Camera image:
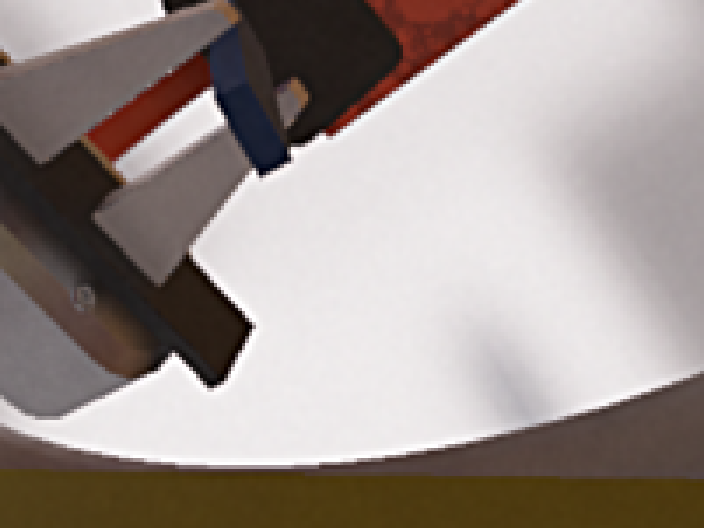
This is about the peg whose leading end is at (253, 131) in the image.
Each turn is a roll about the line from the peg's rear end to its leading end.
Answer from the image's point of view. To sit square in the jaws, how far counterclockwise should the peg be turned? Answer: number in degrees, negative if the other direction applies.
12
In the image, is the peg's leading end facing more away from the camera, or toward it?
Toward
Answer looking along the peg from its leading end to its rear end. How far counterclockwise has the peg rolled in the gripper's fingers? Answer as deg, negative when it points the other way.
-12
